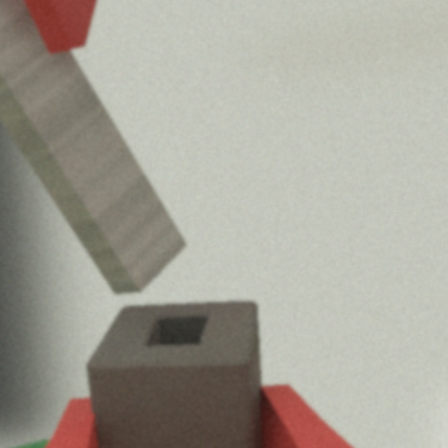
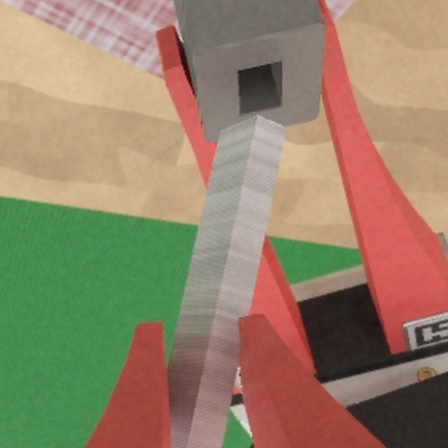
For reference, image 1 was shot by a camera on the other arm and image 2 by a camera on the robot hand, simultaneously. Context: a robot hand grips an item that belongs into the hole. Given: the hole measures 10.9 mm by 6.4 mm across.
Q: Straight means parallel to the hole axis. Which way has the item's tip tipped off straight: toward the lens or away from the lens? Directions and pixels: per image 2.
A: Toward the lens, by 9°.

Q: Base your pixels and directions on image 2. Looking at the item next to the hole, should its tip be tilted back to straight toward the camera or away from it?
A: Its tip should be tilted back away from the camera.

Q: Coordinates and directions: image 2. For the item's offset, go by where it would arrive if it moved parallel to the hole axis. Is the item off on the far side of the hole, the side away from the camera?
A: No

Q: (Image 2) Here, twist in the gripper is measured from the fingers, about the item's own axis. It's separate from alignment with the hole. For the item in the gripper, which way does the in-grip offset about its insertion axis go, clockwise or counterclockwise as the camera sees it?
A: clockwise

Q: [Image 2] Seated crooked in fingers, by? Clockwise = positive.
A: +31°

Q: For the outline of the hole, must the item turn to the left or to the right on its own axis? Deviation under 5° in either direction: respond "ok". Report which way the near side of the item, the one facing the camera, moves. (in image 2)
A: Left

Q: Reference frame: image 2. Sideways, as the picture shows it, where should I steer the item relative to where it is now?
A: Further right

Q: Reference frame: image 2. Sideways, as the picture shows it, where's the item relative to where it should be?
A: Too far left
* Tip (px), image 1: (151,270)
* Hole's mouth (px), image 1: (177,329)
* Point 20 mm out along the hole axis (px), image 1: (163,165)
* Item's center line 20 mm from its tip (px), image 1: (63,130)
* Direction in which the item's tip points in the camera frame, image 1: [0.53, 0.77, 0.35]
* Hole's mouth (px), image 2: (260,89)
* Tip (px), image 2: (252,128)
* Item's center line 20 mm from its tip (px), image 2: (224,261)
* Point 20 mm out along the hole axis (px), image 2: (292,204)
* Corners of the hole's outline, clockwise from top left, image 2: (238,71), (282,61), (282,106), (240,115)
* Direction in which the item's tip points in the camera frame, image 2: [0.23, -0.95, 0.21]
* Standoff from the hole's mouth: 7 mm
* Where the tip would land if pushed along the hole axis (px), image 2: (242,88)
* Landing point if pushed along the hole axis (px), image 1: (156,326)
